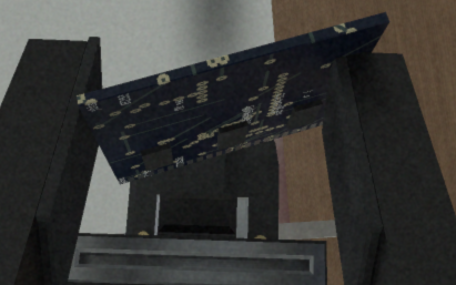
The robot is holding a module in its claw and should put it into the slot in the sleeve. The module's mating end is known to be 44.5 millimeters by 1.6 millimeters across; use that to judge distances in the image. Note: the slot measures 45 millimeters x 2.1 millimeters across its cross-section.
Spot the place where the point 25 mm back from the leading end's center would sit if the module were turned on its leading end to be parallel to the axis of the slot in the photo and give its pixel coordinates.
[229, 117]
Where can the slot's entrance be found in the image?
[194, 261]
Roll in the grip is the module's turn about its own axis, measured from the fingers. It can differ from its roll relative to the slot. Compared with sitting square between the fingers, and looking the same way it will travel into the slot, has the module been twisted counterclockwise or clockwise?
counterclockwise
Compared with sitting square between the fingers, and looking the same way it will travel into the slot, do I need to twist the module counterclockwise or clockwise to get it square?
clockwise
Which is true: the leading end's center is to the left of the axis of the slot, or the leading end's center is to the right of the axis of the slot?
Right
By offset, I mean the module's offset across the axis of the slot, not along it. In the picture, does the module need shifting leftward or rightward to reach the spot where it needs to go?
It needs shifting leftward.
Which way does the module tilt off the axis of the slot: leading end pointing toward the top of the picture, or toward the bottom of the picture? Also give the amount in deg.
0°
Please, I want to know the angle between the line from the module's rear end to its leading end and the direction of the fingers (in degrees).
55
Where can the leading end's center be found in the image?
[226, 149]
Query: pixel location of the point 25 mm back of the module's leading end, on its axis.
[230, 117]
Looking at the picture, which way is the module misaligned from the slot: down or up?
Up
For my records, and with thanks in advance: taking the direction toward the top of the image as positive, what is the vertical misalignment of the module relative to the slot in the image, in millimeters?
+21.1 mm
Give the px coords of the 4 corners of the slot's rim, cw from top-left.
[79, 251], [309, 259], [310, 270], [78, 263]
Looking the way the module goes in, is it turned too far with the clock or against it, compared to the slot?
Against it
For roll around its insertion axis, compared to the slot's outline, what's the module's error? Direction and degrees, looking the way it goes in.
Counterclockwise 18°
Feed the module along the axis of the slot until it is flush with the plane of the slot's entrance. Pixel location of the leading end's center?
[225, 152]
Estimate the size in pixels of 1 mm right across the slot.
5.1
